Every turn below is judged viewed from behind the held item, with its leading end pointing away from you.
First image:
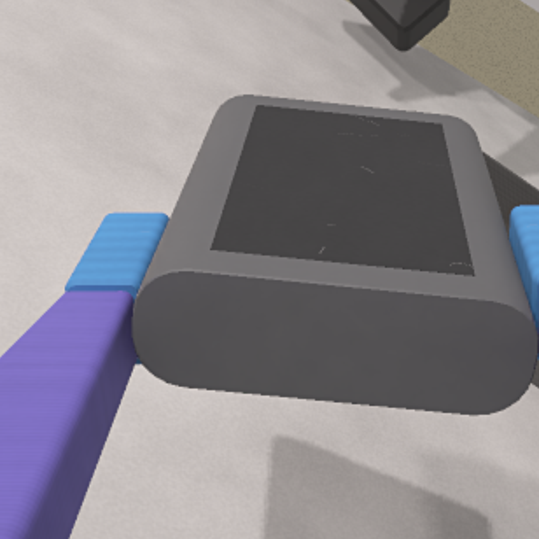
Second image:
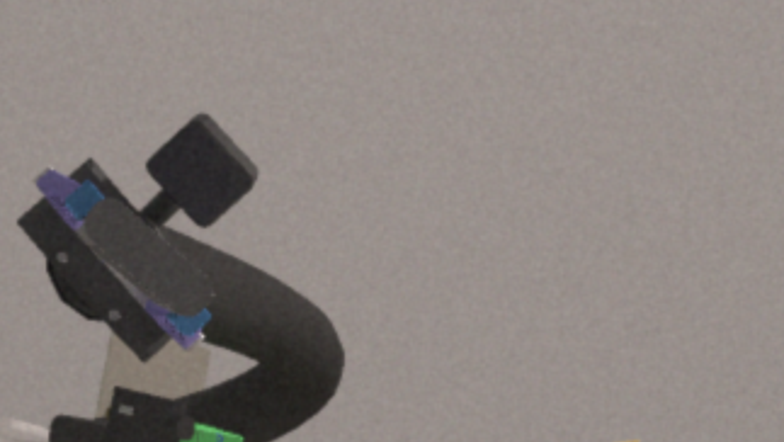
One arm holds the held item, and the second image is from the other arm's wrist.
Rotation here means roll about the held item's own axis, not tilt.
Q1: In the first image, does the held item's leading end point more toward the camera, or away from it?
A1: away

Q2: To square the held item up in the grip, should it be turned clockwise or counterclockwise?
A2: counterclockwise
